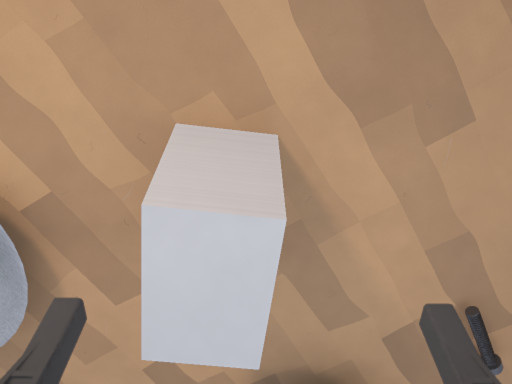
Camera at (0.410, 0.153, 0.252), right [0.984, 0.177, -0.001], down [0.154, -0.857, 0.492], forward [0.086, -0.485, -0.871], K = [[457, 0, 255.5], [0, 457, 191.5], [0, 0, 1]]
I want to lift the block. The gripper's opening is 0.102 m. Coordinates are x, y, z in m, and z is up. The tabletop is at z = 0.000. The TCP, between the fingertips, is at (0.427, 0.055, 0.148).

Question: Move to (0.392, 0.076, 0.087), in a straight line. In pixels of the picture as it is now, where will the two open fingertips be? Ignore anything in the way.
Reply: (43, 144) and (304, 149)

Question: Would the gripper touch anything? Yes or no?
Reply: No
